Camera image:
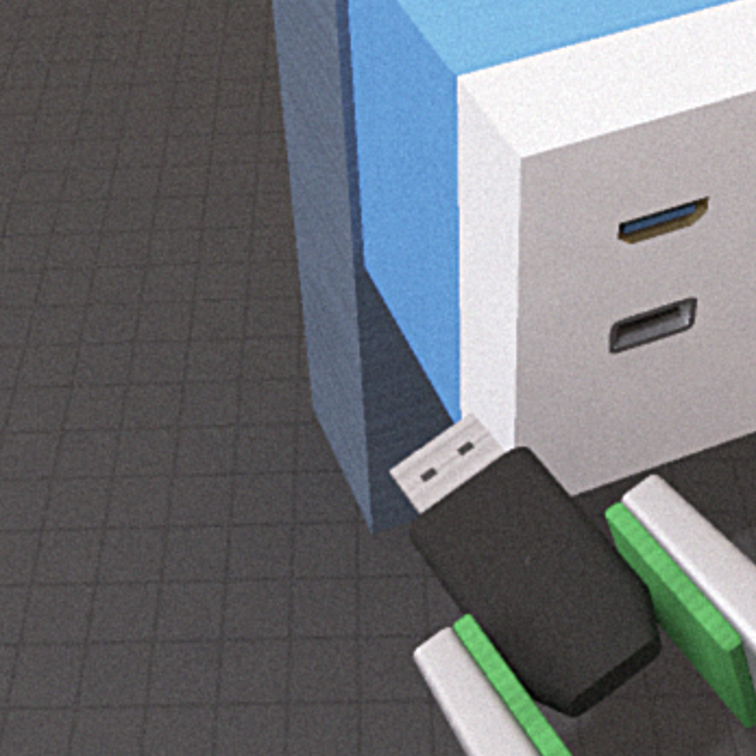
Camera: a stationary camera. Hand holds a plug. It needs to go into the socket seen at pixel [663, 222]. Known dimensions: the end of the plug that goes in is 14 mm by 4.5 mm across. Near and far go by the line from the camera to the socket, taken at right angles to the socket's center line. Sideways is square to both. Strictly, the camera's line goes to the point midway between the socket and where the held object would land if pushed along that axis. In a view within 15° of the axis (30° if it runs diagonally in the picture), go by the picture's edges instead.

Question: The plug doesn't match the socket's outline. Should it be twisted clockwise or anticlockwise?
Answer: clockwise

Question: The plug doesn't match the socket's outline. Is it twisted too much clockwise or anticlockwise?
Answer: anticlockwise

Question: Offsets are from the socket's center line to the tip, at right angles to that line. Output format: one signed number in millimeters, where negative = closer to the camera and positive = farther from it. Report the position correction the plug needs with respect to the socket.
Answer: -2

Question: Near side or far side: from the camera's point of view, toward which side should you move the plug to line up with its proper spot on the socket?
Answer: Near side

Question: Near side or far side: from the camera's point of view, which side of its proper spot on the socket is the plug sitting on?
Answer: Far side

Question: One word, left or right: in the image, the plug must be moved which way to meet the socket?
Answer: right

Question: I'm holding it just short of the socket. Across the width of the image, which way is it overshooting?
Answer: To the left.

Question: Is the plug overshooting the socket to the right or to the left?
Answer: left

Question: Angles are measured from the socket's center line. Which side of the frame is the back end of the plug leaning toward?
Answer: Right

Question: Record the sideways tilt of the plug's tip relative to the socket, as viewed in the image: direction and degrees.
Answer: Left, 8°
